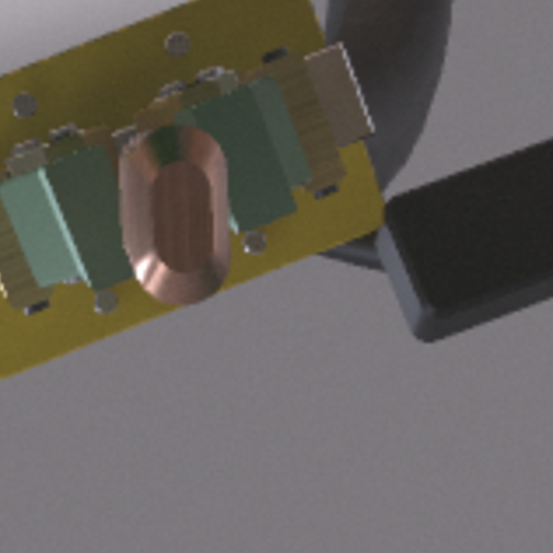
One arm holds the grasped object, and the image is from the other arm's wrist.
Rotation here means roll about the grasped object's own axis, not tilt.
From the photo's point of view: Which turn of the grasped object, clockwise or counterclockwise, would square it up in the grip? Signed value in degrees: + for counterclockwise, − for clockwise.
19

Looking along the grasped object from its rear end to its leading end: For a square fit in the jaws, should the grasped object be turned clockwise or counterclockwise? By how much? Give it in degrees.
19° clockwise

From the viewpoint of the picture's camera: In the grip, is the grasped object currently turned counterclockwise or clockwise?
Clockwise

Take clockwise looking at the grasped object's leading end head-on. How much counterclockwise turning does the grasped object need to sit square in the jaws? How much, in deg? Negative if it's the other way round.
19
